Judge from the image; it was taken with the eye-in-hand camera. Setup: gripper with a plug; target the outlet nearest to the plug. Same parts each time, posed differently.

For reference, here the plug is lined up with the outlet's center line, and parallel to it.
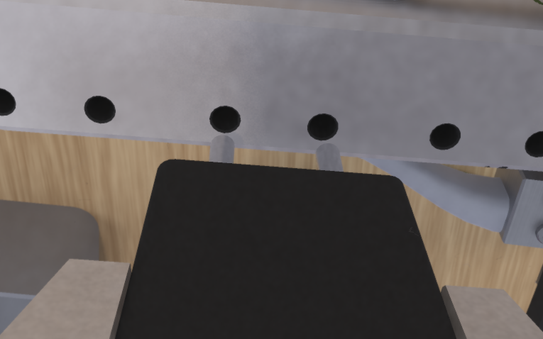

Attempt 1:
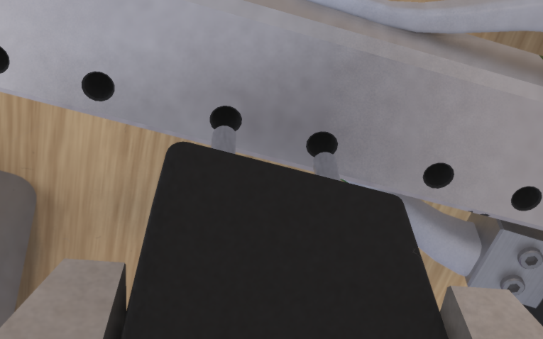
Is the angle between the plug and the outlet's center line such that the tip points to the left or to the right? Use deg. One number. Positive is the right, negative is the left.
0
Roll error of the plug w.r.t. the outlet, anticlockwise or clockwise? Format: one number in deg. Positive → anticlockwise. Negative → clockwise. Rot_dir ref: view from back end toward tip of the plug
0
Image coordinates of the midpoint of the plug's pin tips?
(274, 148)
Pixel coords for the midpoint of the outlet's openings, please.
(274, 132)

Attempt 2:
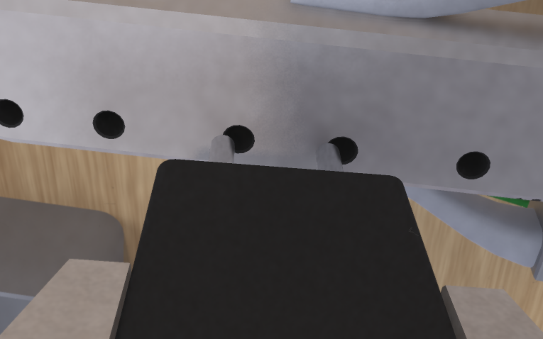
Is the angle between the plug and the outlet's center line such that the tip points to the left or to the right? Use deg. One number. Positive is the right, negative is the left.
-4
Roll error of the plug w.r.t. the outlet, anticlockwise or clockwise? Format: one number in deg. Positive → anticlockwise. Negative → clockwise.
0
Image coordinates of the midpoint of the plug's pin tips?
(275, 148)
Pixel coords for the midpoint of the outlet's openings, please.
(289, 145)

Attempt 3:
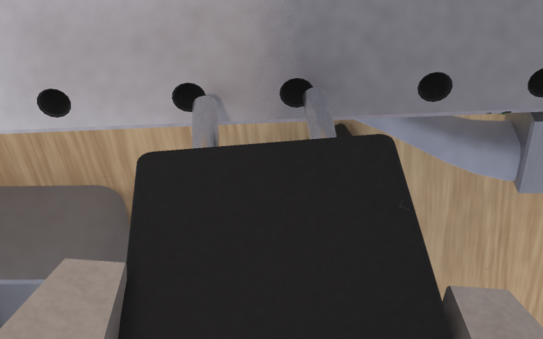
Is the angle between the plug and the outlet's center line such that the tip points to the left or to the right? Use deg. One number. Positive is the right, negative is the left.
-3
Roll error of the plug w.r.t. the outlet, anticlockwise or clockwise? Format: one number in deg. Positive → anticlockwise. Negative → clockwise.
1
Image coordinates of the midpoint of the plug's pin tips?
(259, 99)
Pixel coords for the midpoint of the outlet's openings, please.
(242, 95)
